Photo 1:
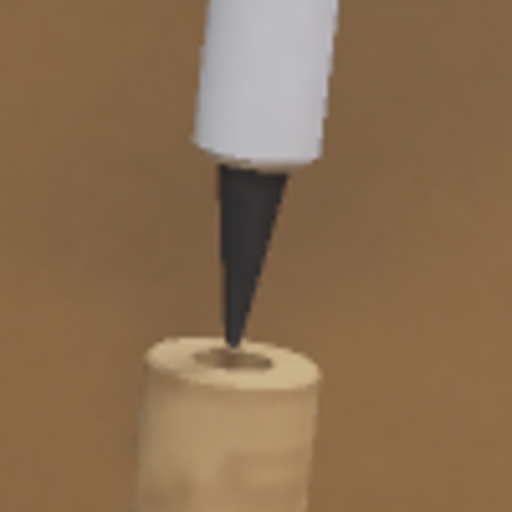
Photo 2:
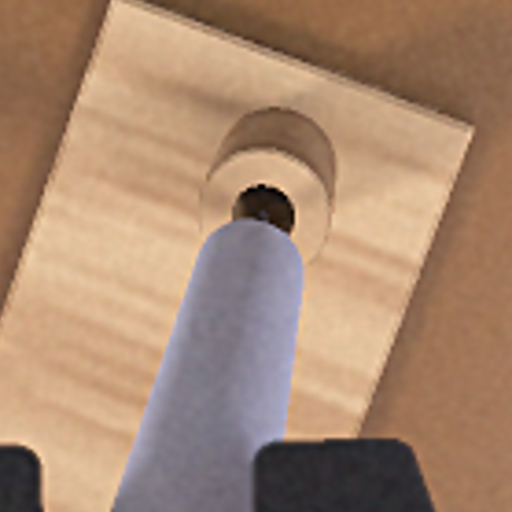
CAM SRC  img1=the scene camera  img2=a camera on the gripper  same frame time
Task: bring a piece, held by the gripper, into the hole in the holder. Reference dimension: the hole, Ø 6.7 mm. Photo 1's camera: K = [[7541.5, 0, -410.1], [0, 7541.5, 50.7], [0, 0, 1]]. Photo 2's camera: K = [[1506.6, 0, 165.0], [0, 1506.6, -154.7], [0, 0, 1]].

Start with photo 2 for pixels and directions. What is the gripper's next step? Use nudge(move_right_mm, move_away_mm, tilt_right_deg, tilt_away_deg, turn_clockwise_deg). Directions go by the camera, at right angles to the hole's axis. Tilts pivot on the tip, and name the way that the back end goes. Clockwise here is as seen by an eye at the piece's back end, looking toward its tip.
nudge(0.1, 0.2, -1, 0, 0)
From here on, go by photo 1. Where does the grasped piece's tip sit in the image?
[232, 345]
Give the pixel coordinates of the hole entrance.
[233, 360]
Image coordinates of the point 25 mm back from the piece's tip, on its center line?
[267, 46]
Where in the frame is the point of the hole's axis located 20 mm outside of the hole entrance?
[259, 122]
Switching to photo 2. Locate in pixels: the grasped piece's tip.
[262, 217]
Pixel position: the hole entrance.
[263, 216]
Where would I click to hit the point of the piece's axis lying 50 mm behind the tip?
[212, 433]
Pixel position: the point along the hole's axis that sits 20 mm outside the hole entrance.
[246, 281]
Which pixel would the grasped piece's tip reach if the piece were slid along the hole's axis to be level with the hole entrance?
[263, 213]
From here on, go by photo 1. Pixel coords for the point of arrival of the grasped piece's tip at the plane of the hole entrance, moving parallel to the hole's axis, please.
[230, 359]
